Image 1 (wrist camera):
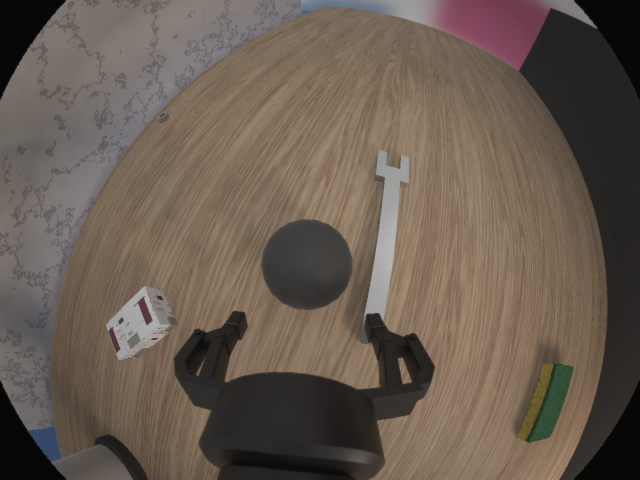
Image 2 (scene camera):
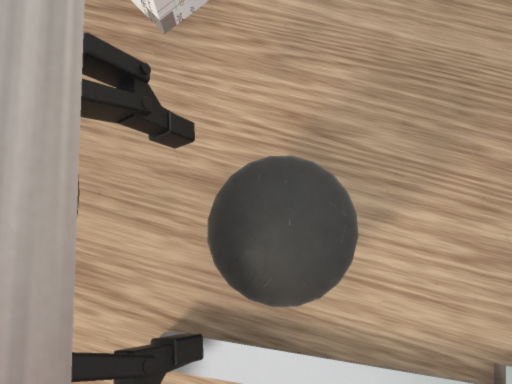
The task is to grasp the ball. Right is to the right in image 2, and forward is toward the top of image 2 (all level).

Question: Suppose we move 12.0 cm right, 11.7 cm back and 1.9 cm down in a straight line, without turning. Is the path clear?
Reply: No.
